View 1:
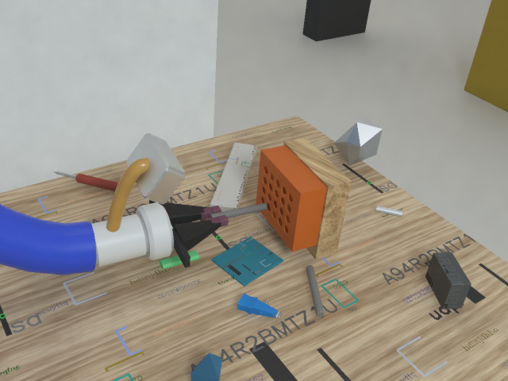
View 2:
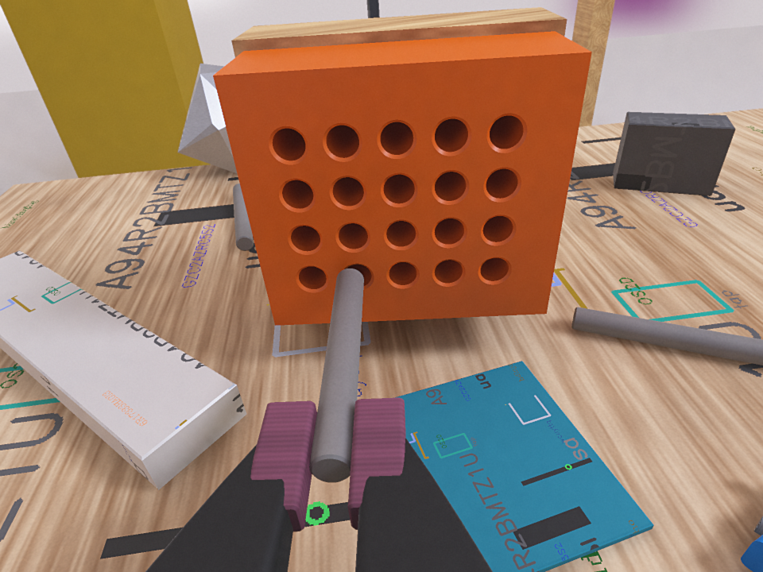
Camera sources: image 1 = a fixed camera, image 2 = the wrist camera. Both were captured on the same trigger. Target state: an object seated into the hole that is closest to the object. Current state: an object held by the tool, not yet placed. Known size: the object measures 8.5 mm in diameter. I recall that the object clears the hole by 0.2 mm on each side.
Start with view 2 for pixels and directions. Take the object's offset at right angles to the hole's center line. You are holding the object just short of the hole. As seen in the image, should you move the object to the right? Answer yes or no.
Yes

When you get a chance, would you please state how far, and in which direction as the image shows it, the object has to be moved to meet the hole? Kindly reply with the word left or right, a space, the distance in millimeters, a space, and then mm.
right 2 mm

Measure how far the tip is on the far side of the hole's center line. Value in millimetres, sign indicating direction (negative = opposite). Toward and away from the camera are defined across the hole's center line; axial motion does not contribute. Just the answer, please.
-1

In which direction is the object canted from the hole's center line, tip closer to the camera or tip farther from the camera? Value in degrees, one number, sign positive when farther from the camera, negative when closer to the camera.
2
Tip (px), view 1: (265, 206)
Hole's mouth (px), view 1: (268, 207)
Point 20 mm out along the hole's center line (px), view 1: (252, 211)
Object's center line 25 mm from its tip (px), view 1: (246, 210)
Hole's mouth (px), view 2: (357, 277)
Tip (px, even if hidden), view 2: (350, 279)
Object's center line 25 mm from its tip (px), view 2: (345, 328)
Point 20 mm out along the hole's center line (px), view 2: (353, 317)
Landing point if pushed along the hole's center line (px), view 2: (350, 275)
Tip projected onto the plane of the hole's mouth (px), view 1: (267, 205)

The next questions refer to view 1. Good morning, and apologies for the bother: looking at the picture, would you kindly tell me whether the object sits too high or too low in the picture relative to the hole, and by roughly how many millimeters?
Too high, by 2 mm

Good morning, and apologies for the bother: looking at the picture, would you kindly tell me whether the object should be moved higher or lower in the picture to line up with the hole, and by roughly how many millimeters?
Lower, by 2 mm
